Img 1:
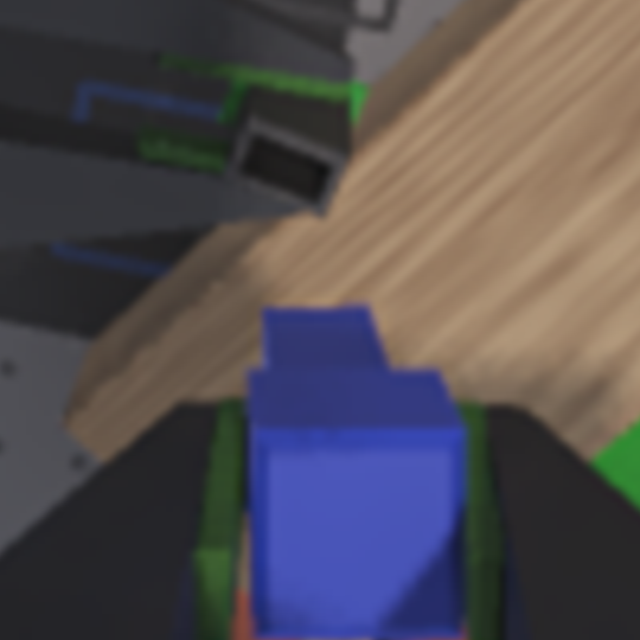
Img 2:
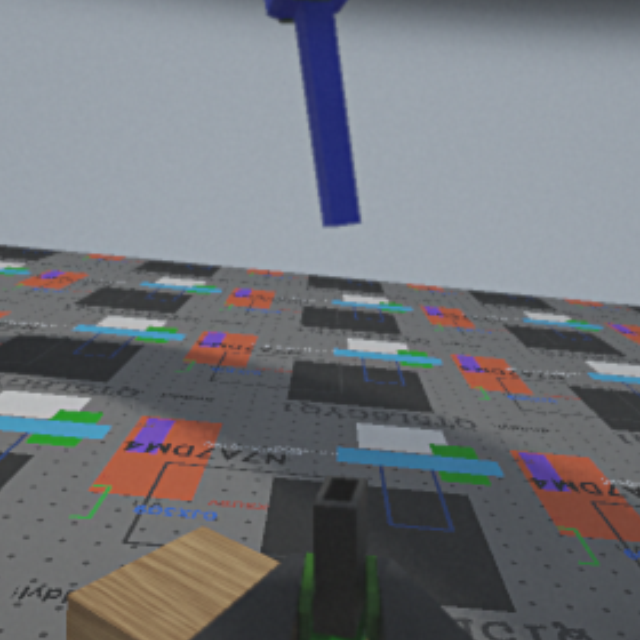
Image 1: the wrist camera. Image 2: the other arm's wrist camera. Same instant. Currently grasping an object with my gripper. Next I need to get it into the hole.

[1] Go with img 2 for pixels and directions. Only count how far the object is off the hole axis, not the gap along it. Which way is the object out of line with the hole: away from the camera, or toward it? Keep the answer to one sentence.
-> It is out of line away from the camera.
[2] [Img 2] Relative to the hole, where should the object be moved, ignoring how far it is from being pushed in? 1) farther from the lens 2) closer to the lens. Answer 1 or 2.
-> 2
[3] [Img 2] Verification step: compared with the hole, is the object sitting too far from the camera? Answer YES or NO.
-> YES
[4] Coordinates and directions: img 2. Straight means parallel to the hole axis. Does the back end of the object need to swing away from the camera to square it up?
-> No
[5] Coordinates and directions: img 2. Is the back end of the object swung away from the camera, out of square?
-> Yes
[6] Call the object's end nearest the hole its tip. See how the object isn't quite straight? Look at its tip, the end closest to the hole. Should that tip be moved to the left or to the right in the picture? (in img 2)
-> Left
